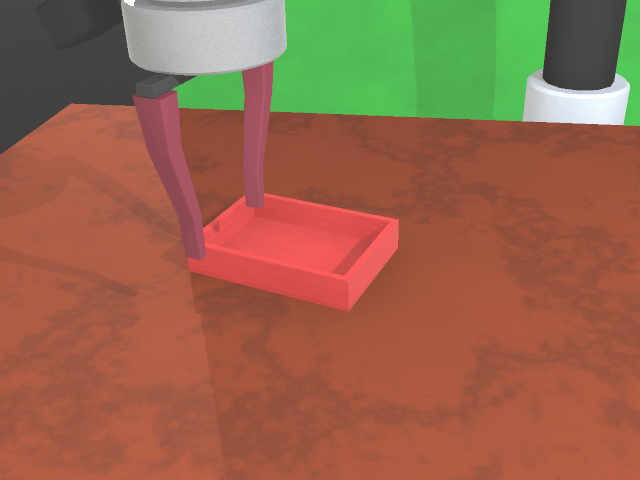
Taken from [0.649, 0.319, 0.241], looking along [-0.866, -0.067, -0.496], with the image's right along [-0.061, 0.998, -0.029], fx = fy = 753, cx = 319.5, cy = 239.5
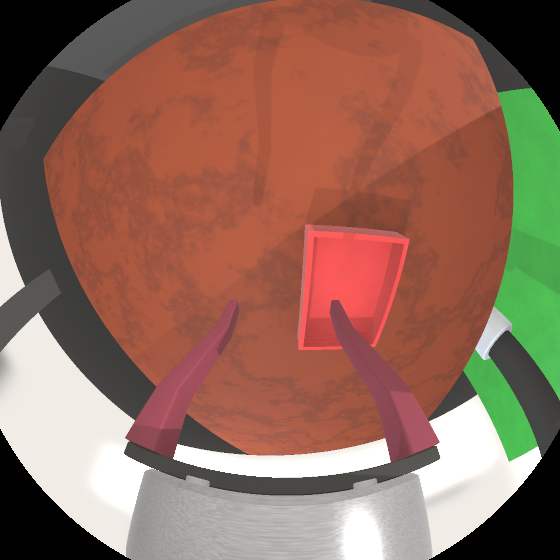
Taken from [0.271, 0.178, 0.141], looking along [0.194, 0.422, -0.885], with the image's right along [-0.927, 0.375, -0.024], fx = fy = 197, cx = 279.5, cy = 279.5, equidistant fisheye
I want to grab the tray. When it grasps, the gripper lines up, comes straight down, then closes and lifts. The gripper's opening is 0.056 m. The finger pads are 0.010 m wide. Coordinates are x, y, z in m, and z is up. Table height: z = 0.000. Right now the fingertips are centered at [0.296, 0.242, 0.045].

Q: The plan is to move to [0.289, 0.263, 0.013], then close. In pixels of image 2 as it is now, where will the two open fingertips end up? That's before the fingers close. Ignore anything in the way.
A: [268, 301] and [338, 301]

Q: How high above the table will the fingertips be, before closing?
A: 0.013 m

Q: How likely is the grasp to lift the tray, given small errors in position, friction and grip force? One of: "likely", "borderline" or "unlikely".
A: likely

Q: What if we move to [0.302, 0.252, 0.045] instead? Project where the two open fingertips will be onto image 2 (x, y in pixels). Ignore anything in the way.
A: [238, 320] and [325, 321]

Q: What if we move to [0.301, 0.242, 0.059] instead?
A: [226, 322] and [327, 323]

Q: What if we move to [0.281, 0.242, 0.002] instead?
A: [267, 268] and [338, 269]
